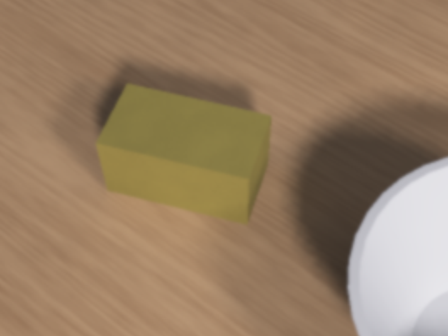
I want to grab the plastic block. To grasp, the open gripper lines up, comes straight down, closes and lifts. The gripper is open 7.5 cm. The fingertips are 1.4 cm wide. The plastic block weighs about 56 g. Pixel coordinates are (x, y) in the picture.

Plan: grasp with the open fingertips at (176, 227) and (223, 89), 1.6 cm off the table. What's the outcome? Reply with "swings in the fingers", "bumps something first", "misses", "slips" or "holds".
holds
